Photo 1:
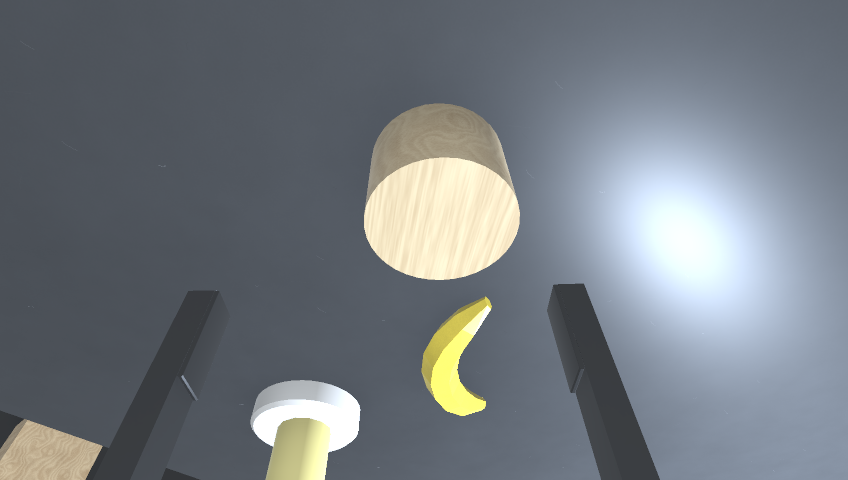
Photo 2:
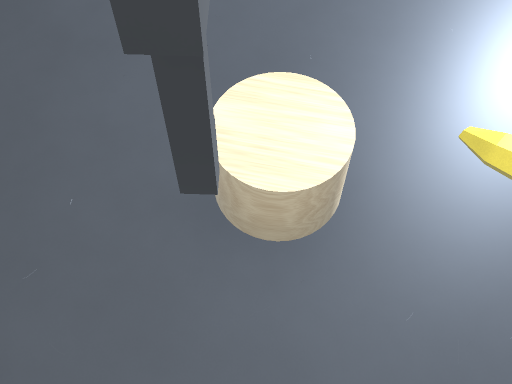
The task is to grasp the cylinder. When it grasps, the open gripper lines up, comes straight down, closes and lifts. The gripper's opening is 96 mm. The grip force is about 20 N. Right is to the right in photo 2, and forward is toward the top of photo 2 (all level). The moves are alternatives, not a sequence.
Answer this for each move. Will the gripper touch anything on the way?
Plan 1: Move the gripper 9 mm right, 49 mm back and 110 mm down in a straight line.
Yes.
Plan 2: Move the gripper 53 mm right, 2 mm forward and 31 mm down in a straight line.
No.
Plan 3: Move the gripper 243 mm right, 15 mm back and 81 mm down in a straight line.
No.
